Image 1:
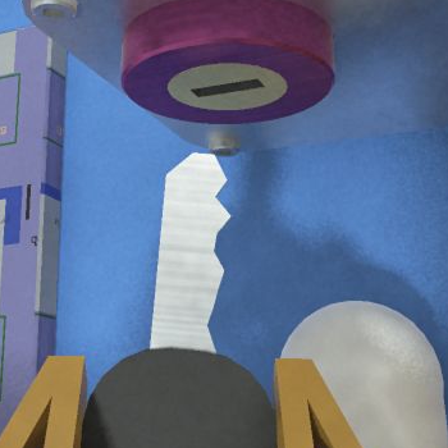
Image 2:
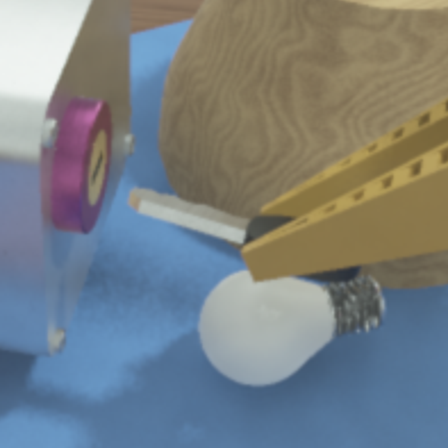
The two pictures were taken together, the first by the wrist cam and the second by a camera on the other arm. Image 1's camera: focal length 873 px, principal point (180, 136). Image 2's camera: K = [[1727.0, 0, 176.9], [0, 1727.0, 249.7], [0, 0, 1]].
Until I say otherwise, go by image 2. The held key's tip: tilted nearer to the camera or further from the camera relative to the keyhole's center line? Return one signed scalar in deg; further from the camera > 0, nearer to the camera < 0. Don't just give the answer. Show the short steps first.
If it were straight, the held key would be seen about 80° from end-on
It's seen about 78° from end-on
Its tail end leans 80 - 78 = 2° nearer to the camera, so its tip points further from the camera
Answer: 2

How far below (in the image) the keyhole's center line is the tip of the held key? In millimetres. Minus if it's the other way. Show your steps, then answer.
Tip at (130, 195), keyhole at (97, 167)
Gap along the axis ≈ 7.5 mm
Pushed straight in, it lands at (92, 190)
Its miss has a component of 23.0 px toward the bottom of the picture
Scale that way ≈ 5.19 px/mm
Offset = 23.0 / 5.19 = 4.4 mm
Answer: 4.4

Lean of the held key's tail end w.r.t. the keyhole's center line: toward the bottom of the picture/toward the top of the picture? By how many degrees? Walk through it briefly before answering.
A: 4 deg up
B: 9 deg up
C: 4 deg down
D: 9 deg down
Tip at (130, 195)
30 mm back along its center line: (280, 240)
If it were straight, that would be at (285, 217)
The difference has a component of 23.7 px toward the bottom of the picture
At about 5.29 px/mm, that's 23.7 / 5.29 = 4.5 mm
Its tail end leans asin(4.5 / 30) = 9° that way, so its tip points toward the top of the picture
Answer: D

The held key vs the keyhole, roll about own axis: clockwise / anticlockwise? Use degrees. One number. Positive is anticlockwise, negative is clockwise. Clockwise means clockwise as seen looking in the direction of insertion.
-24

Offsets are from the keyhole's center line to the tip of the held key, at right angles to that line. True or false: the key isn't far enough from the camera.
True

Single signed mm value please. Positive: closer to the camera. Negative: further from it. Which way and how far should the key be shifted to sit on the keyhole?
-1.6
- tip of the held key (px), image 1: (203, 155)
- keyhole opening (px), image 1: (227, 88)
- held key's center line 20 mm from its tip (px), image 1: (189, 319)
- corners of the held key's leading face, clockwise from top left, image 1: (193, 152), (214, 154), (213, 158), (192, 156)
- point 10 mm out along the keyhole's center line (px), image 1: (227, 165)
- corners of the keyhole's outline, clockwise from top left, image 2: (102, 147), (102, 159), (92, 187), (91, 176)
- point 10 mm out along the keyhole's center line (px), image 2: (147, 174)
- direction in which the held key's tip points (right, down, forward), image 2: [-0.94, -0.29, 0.17]
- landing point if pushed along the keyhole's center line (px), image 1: (203, 99)
